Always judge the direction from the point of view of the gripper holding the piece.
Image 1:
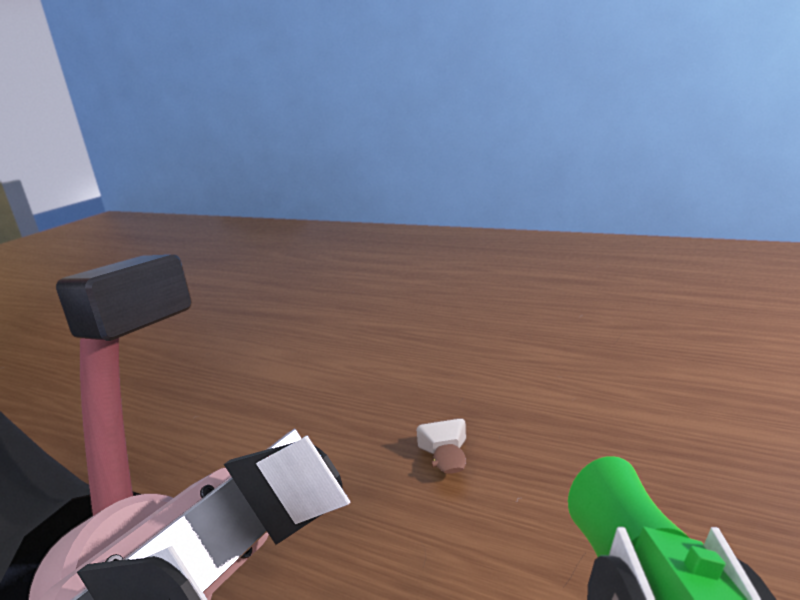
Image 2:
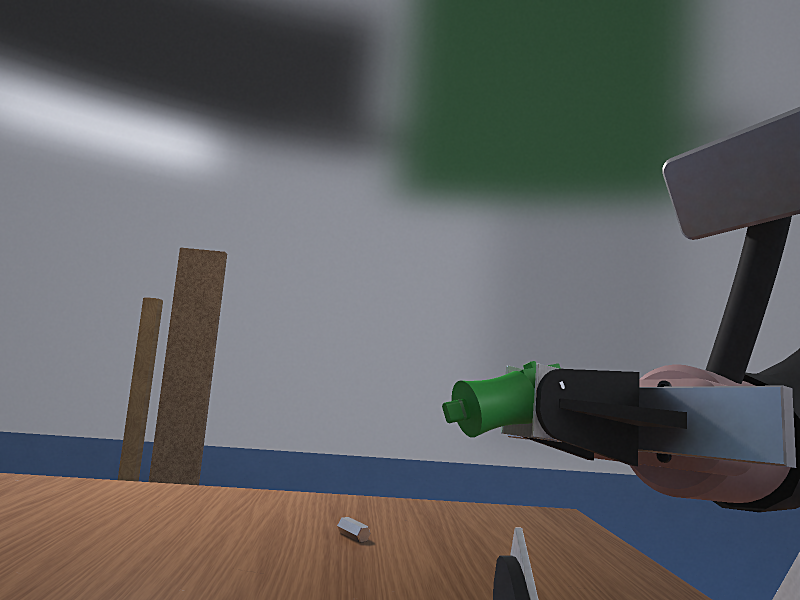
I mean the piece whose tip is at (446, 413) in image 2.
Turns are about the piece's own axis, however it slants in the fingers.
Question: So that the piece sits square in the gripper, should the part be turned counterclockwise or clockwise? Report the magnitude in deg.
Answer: counterclockwise, 16°
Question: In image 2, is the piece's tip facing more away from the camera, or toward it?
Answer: toward
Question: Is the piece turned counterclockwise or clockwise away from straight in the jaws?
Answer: clockwise
